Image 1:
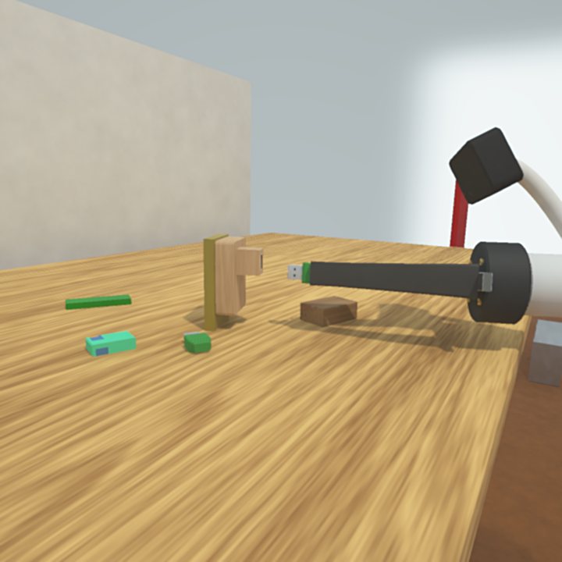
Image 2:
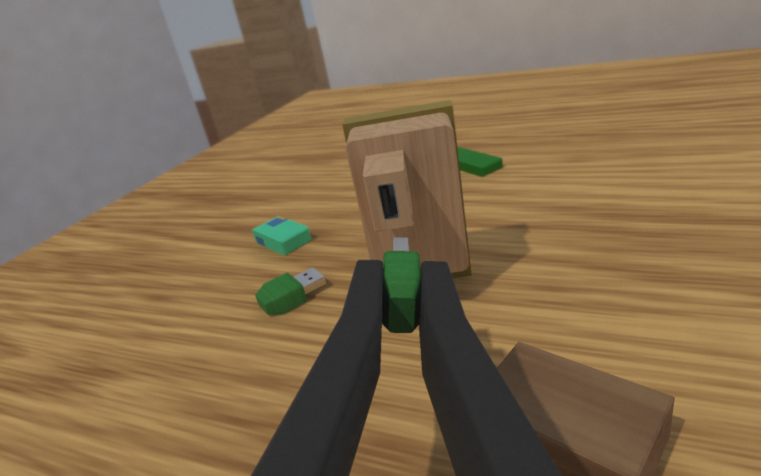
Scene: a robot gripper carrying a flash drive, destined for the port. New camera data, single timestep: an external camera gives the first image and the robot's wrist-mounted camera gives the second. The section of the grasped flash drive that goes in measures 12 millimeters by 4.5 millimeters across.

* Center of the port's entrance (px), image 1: (261, 261)
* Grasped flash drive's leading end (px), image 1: (288, 272)
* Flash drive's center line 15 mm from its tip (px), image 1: (306, 272)
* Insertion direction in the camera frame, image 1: [-0.98, -0.05, 0.17]
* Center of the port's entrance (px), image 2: (388, 202)
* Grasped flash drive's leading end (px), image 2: (400, 254)
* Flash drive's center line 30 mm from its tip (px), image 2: (401, 314)
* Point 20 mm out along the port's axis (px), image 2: (388, 229)
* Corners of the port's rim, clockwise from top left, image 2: (378, 186), (392, 184), (398, 217), (384, 219)
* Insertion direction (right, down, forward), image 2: [0.02, -0.48, 0.88]
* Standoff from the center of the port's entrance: 22 mm
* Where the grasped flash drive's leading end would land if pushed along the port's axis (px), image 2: (399, 221)
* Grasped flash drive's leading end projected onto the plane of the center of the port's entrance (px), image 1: (262, 270)
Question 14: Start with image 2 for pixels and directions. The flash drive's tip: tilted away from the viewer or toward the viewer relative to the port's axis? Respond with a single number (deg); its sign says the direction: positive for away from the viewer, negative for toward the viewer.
0
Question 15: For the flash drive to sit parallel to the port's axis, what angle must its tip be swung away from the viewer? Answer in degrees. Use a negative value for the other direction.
0
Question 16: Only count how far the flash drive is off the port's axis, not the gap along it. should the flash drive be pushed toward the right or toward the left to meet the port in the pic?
toward the left
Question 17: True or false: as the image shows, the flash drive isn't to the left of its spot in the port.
True
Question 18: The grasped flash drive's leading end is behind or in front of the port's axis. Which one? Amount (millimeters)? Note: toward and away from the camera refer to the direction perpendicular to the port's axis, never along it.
Behind, 7 mm
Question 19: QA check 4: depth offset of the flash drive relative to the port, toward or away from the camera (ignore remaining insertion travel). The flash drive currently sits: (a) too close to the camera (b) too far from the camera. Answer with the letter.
b
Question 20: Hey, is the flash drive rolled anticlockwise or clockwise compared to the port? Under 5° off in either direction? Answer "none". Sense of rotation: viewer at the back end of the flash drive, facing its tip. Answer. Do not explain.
Clockwise
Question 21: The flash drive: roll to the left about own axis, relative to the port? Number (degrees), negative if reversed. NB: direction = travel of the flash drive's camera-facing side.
-11
